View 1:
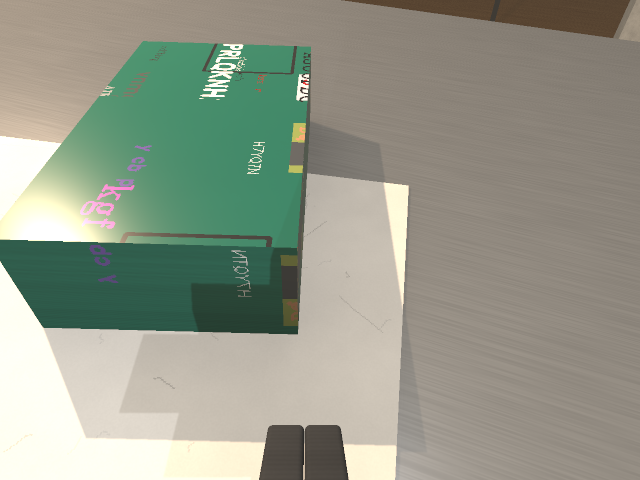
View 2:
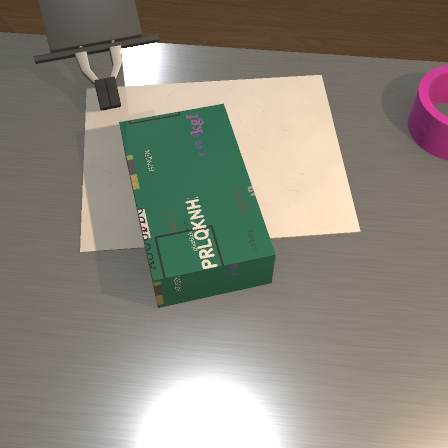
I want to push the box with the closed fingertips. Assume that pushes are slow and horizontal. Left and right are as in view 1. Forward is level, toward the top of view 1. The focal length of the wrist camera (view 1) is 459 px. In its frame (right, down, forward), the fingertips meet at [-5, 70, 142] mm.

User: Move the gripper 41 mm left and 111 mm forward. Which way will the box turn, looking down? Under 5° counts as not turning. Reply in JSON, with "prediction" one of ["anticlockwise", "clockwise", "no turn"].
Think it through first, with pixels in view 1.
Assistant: The push goes from [304, 464] to [224, 224].
In view 1, it goes mostly up.
The center of mass is at [204, 158]. Projected to the push's height, it's at [207, 175].
The push's line passes through the center of mass.
Pushing up, through the center of mass, slides it with almost no turn.
Answer: {"prediction": "no turn"}

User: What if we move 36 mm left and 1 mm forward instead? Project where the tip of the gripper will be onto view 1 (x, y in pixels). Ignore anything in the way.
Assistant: [186, 460]

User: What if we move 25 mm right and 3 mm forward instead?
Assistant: [384, 454]
